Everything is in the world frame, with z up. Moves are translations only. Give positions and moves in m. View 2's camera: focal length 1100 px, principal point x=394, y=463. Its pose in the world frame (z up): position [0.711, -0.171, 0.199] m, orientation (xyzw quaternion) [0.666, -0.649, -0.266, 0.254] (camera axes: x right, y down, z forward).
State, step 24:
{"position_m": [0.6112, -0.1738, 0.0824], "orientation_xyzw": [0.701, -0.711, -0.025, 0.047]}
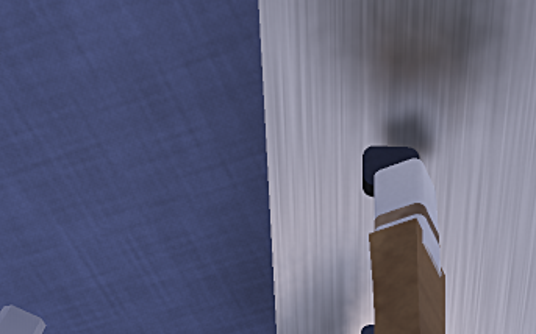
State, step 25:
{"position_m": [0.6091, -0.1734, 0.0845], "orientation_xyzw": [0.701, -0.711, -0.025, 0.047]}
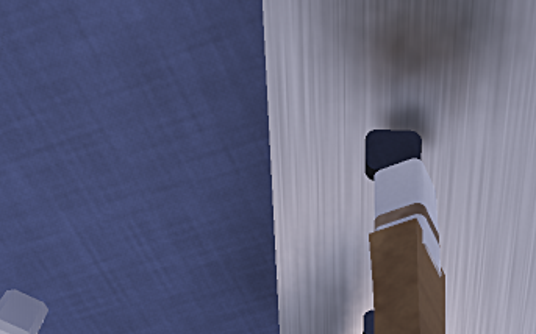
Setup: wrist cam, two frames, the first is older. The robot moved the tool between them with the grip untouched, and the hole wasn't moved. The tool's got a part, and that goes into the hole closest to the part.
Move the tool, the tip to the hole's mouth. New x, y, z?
[0.6088, -0.1711, 0.0745]

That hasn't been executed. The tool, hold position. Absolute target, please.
[0.6091, -0.1734, 0.0845]

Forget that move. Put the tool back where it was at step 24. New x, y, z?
[0.6112, -0.1738, 0.0824]
